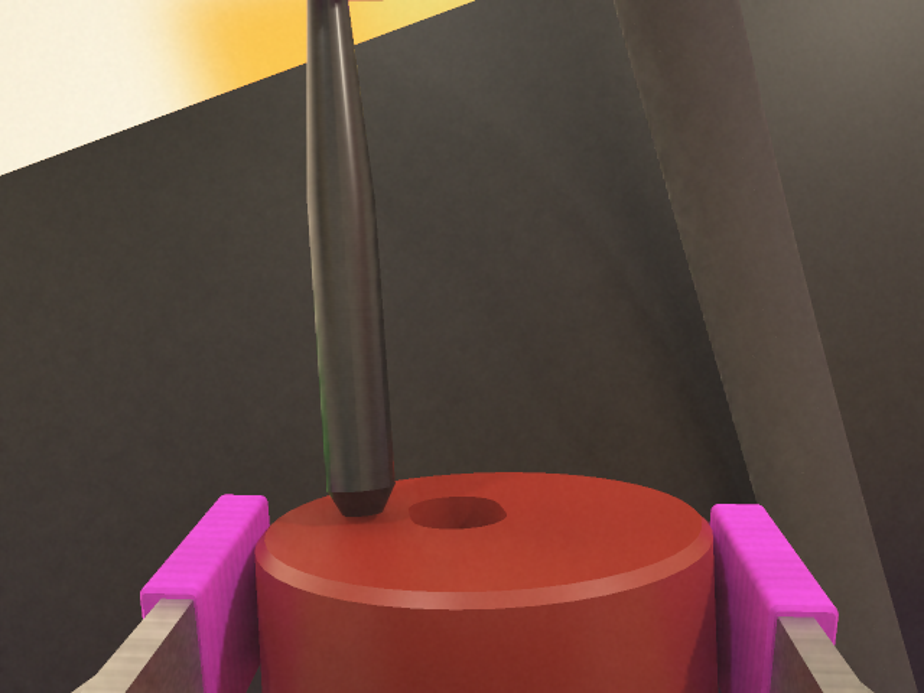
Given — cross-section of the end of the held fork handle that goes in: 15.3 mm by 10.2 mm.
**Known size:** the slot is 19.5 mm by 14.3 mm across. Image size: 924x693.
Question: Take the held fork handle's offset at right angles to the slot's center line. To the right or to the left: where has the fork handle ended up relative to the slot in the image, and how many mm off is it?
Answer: To the left, 14.2 mm

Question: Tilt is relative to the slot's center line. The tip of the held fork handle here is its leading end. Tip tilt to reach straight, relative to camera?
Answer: 5° away from the camera.

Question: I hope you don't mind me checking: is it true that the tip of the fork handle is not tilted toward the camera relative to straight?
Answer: No

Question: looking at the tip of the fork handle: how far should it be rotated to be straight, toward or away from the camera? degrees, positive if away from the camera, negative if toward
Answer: +5°
